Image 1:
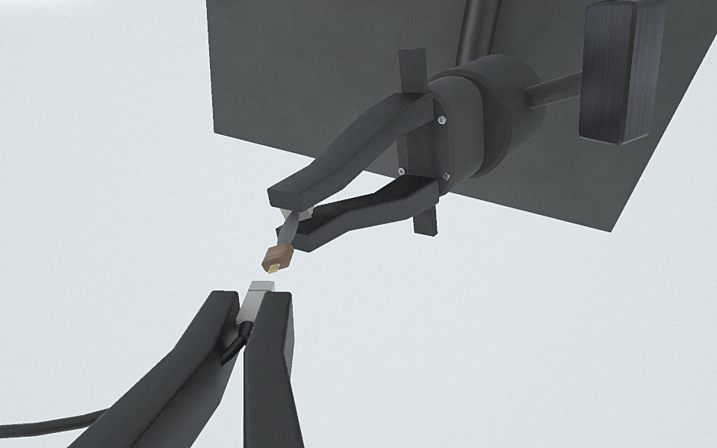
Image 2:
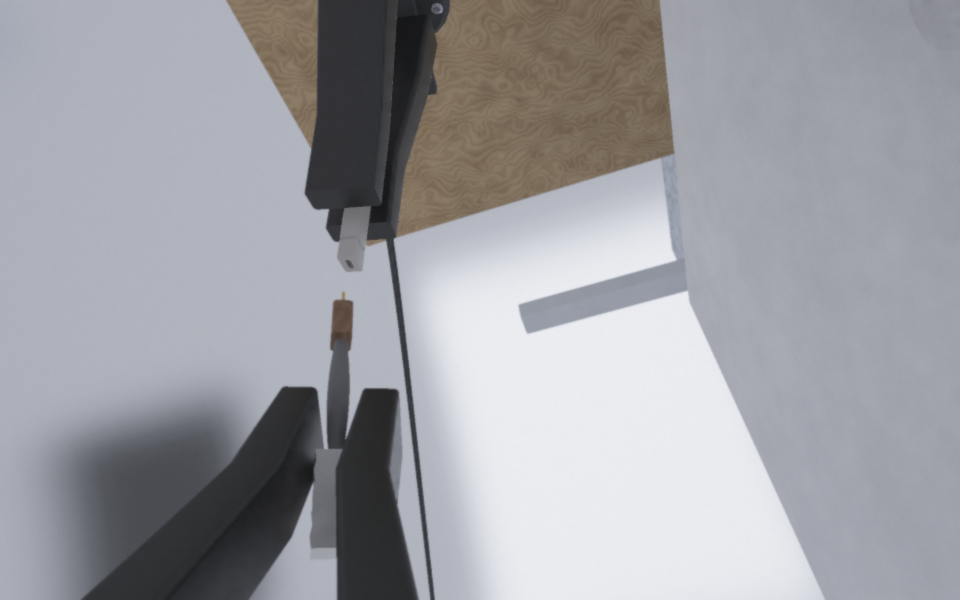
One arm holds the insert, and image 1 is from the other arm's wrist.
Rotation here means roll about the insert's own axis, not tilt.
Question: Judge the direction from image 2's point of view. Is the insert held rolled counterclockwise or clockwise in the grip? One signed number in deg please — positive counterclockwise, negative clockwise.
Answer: -14

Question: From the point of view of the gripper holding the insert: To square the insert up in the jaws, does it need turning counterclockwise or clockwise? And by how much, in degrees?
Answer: 14° counterclockwise

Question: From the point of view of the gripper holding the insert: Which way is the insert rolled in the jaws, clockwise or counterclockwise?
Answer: Clockwise

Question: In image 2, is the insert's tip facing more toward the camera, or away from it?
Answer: Away

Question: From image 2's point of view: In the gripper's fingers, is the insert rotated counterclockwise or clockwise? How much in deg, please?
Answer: 14° clockwise
